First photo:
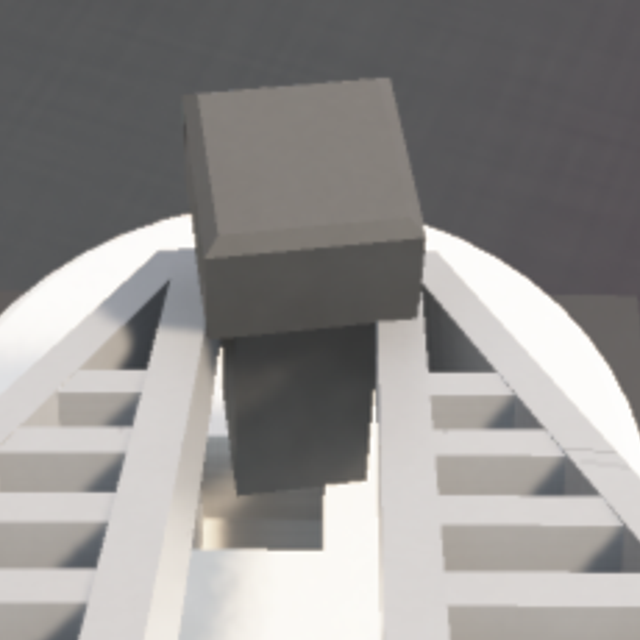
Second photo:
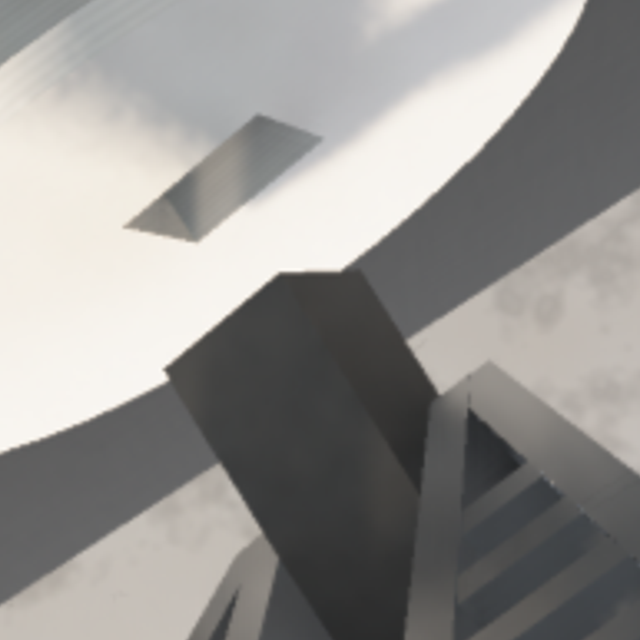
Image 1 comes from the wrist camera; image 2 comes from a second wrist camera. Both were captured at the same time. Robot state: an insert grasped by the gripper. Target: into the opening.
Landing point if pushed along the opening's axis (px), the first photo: (295, 489)
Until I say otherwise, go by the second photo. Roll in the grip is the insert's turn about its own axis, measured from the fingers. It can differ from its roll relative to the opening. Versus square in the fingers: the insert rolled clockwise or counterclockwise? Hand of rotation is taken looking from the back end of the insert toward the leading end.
Counterclockwise
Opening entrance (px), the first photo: (257, 491)
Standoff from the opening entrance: 8 mm
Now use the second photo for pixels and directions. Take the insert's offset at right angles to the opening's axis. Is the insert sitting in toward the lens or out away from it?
out
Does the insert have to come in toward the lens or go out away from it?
in
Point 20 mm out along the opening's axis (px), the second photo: (404, 441)
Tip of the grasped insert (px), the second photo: (263, 318)
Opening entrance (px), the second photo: (226, 181)
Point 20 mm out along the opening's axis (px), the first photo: (248, 348)
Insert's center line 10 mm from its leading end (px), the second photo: (346, 452)
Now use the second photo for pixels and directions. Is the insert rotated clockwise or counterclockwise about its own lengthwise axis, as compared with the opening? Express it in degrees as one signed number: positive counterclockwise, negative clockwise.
+9
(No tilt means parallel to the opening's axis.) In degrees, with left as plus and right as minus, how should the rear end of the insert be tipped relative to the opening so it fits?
-2°
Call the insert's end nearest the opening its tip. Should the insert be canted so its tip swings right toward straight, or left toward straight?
Left
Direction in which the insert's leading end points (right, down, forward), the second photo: [-0.53, -0.83, 0.16]
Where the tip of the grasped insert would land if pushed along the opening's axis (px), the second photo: (190, 212)
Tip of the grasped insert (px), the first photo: (293, 434)
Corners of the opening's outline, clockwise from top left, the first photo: (194, 435), (325, 436), (323, 550), (186, 549)
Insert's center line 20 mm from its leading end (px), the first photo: (297, 278)
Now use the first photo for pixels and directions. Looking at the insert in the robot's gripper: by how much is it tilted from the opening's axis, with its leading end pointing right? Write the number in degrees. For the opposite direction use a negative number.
-2
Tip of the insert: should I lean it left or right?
Right.
